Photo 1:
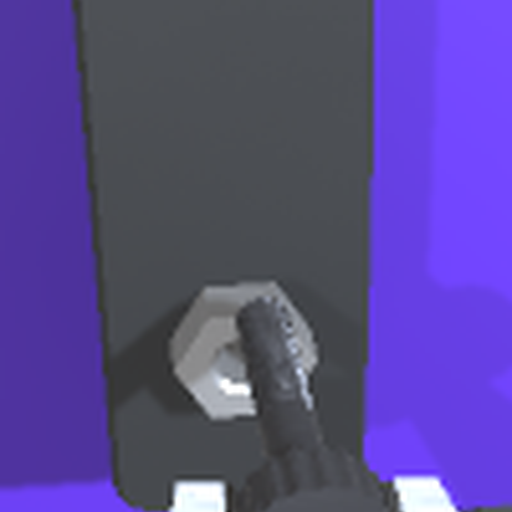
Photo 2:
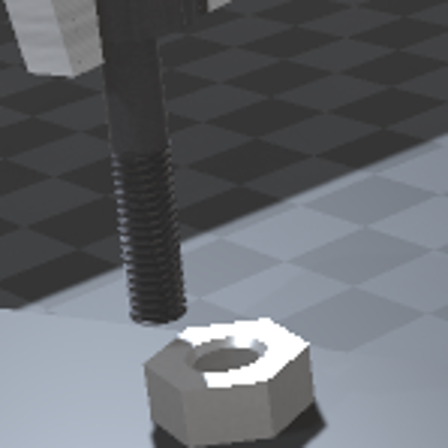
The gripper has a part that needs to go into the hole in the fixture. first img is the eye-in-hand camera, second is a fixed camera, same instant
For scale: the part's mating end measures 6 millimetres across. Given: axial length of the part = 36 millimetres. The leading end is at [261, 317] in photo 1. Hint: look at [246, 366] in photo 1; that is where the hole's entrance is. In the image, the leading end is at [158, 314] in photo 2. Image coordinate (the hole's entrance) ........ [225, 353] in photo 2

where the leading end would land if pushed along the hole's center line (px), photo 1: [258, 304]
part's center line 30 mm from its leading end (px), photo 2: [126, 25]
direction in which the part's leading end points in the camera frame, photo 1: [-0.04, -0.51, 0.86]
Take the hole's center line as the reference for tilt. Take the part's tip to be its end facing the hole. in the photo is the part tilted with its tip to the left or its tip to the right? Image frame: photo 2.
left
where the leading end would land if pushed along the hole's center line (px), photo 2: [162, 337]
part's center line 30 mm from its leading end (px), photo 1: [307, 503]
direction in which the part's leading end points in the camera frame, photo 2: [0.08, 0.97, 0.23]
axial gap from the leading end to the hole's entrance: 2.5 mm
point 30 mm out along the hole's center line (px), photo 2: [186, 62]
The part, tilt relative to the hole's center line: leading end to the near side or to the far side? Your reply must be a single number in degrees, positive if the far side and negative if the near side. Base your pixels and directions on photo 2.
-1
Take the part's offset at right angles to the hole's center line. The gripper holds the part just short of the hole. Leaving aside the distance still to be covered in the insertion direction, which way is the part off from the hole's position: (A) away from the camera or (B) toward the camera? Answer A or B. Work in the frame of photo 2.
A
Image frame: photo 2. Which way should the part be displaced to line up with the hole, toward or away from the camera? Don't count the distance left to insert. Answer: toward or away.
toward
